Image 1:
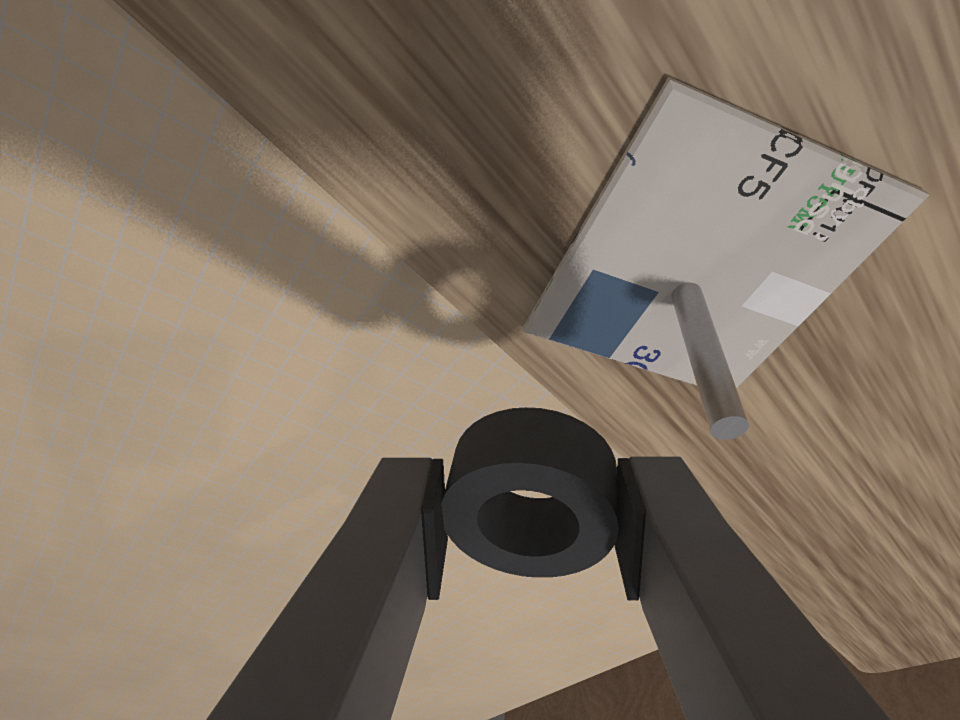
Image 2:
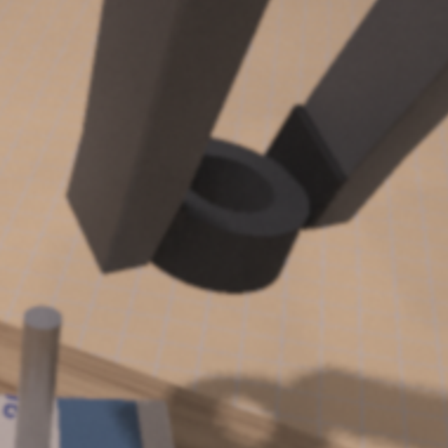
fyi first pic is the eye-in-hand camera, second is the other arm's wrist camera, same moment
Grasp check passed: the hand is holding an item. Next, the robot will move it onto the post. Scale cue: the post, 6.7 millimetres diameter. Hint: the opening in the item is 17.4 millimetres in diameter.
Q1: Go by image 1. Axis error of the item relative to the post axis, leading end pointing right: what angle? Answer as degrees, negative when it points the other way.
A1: +5
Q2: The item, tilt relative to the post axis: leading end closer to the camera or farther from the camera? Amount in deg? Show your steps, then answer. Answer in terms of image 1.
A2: If it were straight, the item would be seen about 55° from end-on
It's seen about 47° from end-on
Its rear end leans 55 - 47 = 8° closer to the camera, so its leading end points farther from the camera
Answer: Farther, 8 deg
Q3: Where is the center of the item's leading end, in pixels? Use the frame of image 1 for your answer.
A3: (534, 466)
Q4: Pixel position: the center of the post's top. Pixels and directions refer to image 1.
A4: (729, 428)
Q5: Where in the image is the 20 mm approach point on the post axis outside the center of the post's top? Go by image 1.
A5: (761, 527)
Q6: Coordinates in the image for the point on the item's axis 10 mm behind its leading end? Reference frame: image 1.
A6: (529, 509)
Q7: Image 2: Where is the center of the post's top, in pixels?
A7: (42, 317)
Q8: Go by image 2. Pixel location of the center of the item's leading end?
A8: (204, 241)
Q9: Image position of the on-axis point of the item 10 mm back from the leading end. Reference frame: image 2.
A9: (221, 197)
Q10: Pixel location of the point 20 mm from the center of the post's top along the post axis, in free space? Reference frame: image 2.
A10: (51, 216)
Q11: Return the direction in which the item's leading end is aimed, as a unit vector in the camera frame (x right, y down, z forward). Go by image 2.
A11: [-0.23, 0.76, 0.61]
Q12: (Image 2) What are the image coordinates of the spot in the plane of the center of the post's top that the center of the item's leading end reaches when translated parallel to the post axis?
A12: (201, 259)
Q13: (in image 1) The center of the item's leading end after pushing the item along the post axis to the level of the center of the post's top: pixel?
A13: (533, 449)
